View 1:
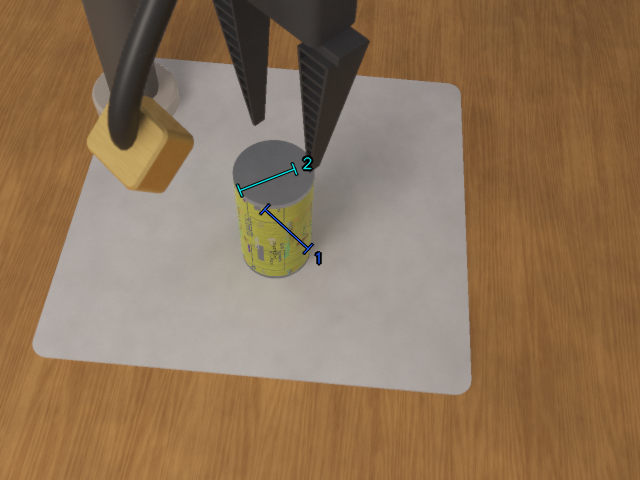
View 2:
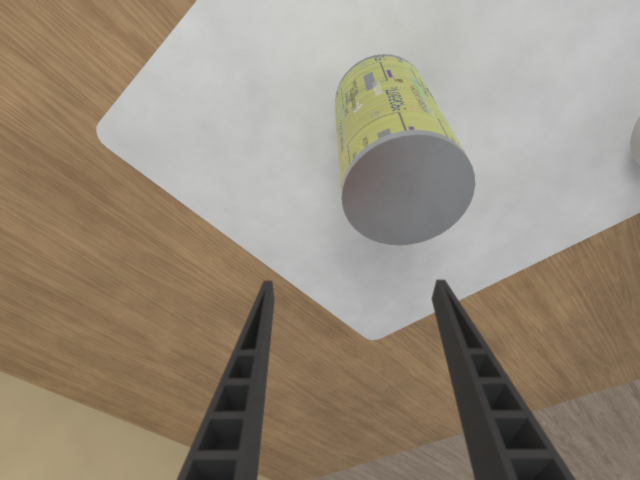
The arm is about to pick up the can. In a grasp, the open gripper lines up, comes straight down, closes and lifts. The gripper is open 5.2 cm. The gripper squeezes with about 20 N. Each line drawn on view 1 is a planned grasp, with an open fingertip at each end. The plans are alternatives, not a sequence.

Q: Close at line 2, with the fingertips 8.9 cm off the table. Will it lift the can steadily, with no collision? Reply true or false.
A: false

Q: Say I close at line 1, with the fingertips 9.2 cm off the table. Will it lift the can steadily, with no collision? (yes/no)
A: no
